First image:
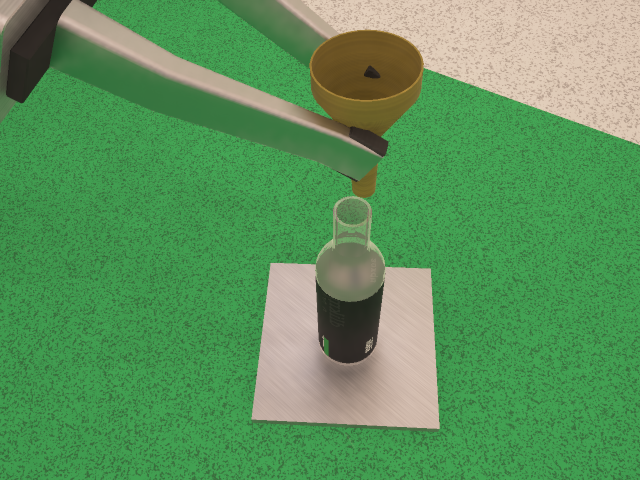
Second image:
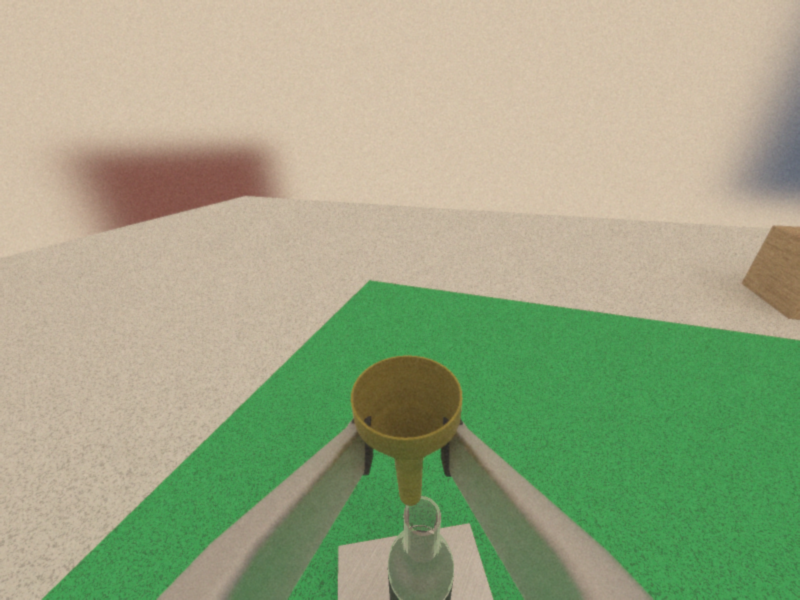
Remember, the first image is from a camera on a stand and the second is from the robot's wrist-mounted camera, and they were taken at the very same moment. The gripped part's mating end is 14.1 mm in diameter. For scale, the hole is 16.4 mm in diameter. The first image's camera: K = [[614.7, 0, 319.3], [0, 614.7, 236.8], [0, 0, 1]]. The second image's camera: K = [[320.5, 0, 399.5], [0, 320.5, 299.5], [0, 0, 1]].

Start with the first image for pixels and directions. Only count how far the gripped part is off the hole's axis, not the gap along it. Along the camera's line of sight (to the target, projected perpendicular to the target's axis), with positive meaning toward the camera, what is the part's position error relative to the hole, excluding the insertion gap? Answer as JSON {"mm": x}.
{"mm": -5.5}

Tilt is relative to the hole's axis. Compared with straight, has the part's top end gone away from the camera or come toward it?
Away

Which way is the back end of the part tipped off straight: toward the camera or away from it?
The back end is tipped away from the camera.

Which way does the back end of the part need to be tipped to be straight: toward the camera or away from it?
The back end needs to be tipped toward the camera.

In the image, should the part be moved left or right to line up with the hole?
Left

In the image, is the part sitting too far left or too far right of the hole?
Right

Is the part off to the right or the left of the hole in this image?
The right
